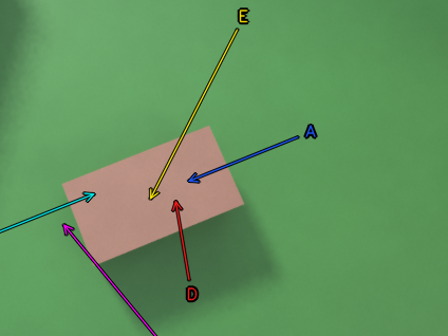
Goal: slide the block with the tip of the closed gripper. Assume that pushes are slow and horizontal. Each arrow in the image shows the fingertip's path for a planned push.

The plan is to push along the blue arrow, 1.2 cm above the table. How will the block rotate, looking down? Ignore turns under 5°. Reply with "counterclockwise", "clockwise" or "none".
none
